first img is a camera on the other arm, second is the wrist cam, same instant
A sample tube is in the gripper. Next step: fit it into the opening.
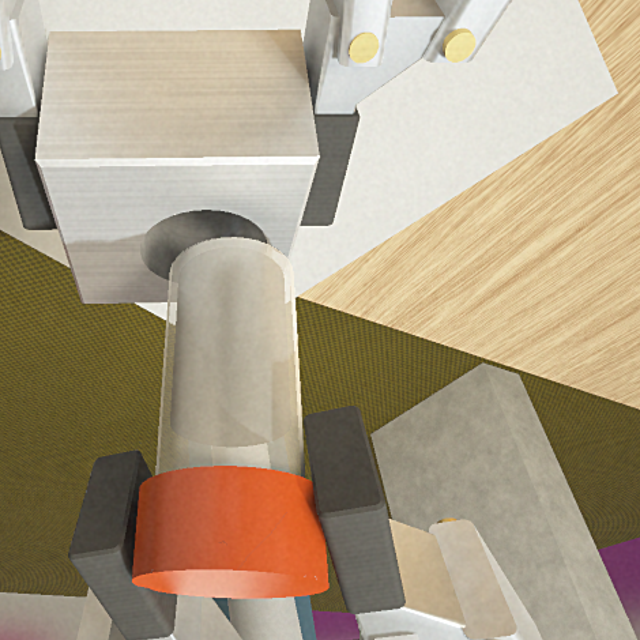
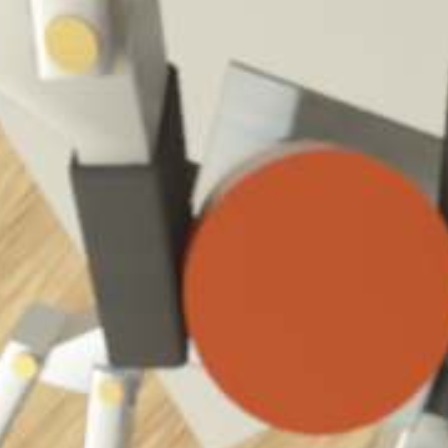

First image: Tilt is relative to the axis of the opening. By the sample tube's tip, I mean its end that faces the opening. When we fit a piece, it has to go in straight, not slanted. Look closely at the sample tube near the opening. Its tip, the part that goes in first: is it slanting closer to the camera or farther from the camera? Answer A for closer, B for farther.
B

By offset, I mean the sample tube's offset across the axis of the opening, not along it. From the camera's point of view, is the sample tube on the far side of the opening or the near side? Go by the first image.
The far side

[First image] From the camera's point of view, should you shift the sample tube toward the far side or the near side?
The near side

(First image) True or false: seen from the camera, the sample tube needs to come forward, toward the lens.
True

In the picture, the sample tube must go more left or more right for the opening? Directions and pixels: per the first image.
More left

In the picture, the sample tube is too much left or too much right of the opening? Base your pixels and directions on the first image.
Too much right

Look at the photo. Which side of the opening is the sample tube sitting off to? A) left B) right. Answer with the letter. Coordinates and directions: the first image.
B

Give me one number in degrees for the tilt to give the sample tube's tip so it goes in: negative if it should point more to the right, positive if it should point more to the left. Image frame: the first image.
+3°

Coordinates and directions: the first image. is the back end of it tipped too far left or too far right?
left

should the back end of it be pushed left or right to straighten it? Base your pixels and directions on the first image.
right
